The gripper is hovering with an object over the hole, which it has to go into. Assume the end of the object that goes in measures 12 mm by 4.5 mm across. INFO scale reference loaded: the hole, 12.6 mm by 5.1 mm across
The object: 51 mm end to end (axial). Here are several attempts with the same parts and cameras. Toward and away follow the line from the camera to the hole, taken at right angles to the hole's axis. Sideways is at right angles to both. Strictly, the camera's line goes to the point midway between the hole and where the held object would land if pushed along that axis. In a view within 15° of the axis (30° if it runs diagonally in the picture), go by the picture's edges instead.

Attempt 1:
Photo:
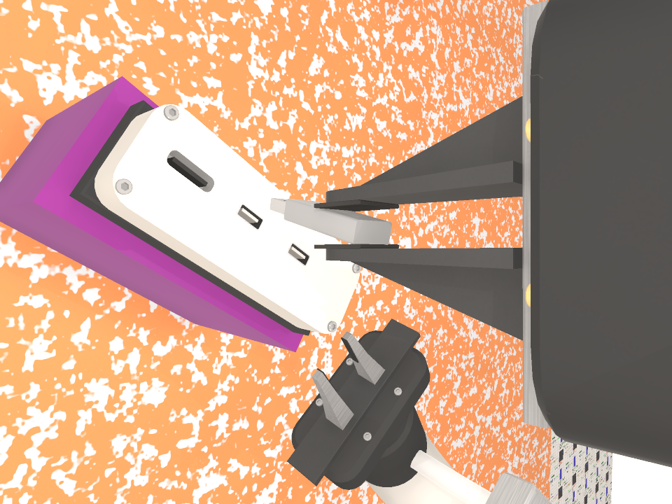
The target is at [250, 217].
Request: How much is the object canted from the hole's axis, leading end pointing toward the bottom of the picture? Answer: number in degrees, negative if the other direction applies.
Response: -12
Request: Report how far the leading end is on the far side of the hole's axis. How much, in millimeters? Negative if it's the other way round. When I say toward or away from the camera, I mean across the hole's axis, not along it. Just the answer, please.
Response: -5.5
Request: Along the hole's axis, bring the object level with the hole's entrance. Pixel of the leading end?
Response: [238, 207]
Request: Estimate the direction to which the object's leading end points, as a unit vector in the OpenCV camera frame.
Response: [-0.62, -0.24, 0.75]

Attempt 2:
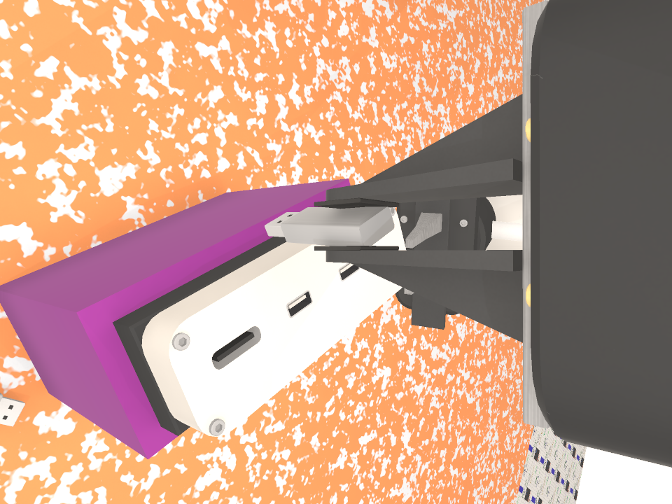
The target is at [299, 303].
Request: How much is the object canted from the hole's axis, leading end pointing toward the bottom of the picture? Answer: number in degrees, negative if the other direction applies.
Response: -3
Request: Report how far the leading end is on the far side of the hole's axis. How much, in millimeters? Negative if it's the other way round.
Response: -14.3
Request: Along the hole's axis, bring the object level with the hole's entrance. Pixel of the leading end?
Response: [276, 223]
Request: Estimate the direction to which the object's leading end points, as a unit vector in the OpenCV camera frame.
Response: [-0.68, -0.06, 0.73]

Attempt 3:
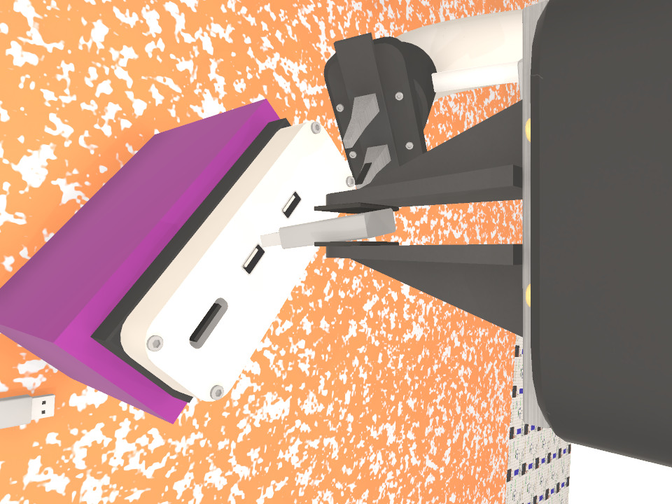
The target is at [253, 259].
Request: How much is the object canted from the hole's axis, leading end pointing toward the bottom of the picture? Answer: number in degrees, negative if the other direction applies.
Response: 5
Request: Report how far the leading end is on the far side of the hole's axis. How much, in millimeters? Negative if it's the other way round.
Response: -8.0
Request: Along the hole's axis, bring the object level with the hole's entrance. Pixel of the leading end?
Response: [237, 240]
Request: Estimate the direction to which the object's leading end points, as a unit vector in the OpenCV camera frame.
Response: [-0.73, 0.08, 0.67]

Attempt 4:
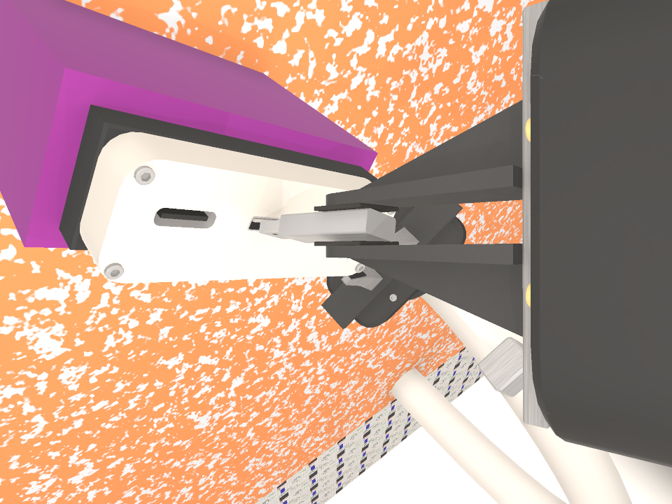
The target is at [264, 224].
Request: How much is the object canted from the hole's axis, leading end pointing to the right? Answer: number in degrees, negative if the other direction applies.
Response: -29
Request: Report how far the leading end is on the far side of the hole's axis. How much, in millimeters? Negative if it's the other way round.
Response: 1.4
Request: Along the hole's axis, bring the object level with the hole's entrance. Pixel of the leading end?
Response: [266, 225]
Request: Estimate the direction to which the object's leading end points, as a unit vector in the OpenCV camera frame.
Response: [-0.75, 0.00, 0.66]

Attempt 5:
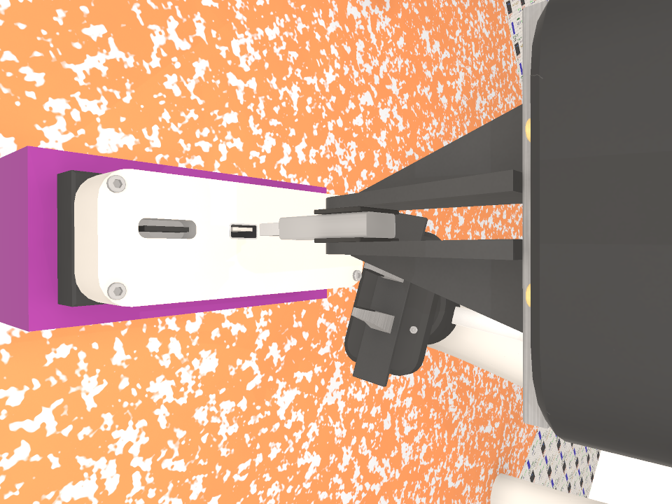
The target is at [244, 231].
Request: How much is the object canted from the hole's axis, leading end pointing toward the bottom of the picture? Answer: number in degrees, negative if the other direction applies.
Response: 0
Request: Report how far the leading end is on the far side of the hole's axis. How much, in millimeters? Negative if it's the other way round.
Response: 0.0
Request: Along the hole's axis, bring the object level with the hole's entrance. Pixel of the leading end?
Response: [244, 231]
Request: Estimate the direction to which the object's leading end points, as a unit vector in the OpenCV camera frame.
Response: [-0.75, 0.00, 0.66]

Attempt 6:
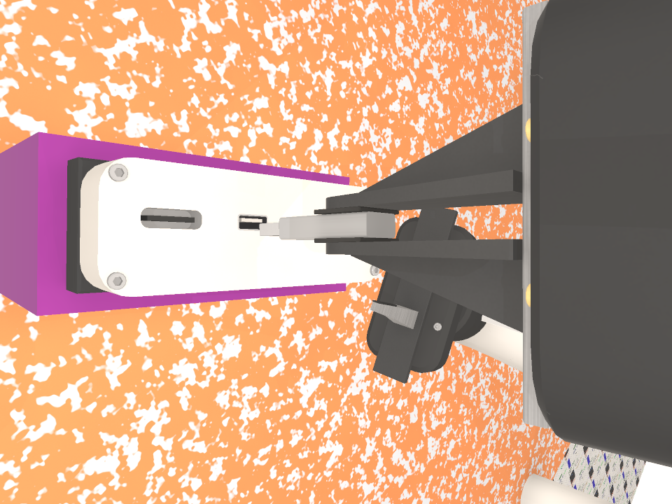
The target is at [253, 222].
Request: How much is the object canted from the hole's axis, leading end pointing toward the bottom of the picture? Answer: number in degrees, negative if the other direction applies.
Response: 3
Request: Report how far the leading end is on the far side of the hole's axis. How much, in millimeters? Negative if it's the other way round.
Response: 1.4
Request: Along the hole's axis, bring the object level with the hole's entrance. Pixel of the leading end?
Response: [256, 229]
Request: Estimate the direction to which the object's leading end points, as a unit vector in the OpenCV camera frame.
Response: [-0.75, 0.00, 0.66]

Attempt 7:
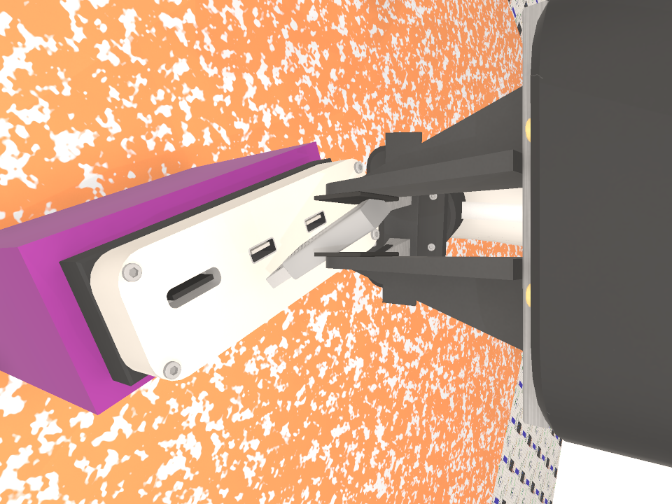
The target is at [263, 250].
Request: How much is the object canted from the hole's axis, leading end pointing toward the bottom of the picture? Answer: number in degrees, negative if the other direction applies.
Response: 25
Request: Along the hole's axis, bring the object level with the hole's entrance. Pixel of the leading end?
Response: [263, 275]
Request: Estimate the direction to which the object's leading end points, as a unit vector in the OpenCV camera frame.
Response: [-0.67, 0.43, 0.60]

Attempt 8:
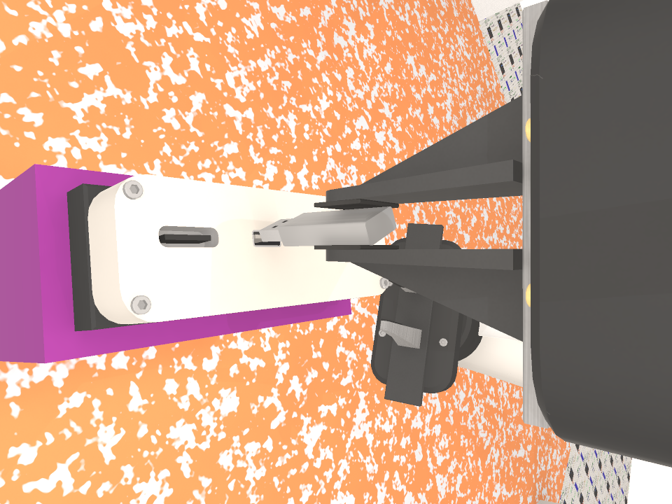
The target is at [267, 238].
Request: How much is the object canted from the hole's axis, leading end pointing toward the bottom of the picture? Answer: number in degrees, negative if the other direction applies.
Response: -7
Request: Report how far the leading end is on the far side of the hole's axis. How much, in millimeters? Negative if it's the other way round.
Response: 1.9
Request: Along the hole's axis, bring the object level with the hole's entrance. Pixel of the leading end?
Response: [269, 230]
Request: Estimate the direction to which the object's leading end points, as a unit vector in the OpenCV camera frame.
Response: [-0.75, 0.00, 0.66]
